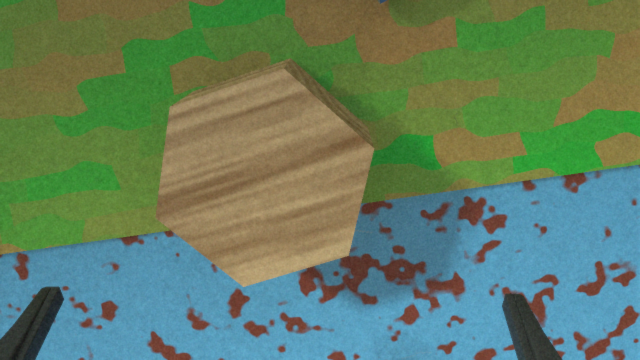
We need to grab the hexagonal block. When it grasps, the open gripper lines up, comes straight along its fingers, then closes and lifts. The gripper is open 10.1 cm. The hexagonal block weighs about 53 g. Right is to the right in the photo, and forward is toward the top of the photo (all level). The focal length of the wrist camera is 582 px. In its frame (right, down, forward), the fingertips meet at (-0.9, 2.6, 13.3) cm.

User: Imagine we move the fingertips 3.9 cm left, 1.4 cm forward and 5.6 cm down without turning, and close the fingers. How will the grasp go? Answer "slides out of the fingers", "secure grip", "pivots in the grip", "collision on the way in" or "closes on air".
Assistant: collision on the way in

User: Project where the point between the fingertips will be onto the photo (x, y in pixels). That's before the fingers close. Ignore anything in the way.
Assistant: (170, 169)
